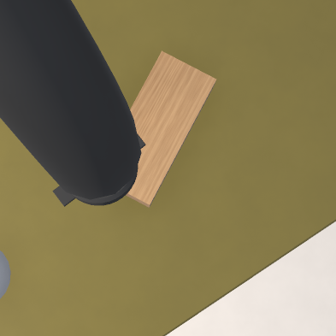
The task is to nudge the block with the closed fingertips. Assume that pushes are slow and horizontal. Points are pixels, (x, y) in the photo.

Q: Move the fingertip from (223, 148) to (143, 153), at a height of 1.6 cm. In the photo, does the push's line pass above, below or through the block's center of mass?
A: Below it

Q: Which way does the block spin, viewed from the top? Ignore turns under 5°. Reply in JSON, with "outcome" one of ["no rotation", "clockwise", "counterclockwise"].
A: {"outcome": "clockwise"}
